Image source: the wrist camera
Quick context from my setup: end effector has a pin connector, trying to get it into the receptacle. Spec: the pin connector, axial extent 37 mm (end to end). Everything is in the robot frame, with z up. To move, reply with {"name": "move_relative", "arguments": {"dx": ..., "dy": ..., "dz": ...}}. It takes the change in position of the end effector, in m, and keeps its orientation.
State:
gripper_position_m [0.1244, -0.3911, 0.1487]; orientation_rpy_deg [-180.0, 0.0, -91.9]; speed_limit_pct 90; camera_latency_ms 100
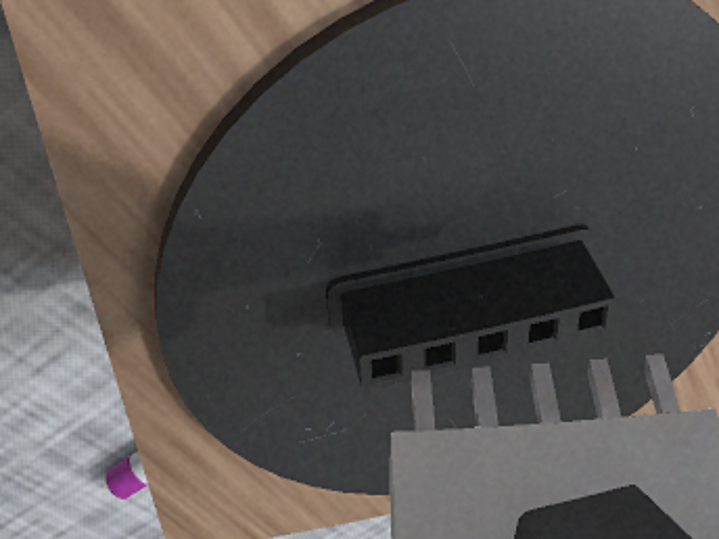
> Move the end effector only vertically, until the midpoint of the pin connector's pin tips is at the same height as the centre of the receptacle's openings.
{"name": "move_relative", "arguments": {"dx": 0.0000, "dy": 0.0000, "dz": -0.0128}}
